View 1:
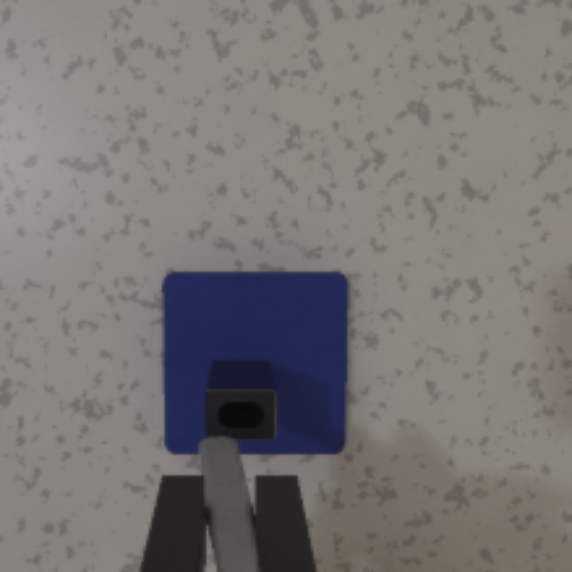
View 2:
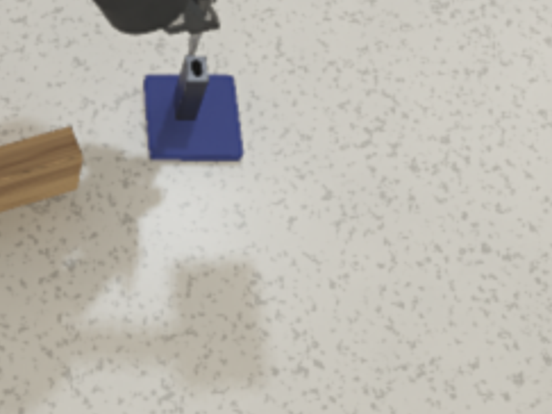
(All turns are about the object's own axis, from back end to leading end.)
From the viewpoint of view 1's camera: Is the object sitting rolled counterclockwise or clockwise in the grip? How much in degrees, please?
1° counterclockwise

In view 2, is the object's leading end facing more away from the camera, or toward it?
away
